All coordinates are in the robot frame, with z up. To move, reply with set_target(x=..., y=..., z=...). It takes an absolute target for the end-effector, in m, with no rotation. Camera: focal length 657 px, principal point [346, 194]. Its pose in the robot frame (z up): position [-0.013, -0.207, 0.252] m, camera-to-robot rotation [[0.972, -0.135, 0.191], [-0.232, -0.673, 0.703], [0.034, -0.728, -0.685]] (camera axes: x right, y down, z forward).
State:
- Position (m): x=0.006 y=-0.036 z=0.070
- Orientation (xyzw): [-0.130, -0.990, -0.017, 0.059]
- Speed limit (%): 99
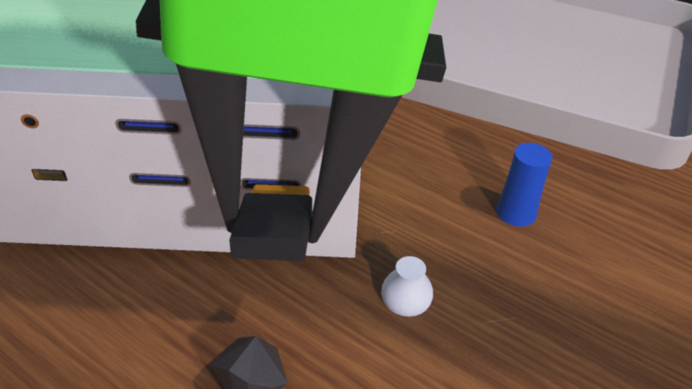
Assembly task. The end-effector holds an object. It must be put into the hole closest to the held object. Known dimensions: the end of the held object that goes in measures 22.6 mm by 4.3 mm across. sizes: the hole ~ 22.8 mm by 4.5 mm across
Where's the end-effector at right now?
x=0.006 y=-0.036 z=0.070
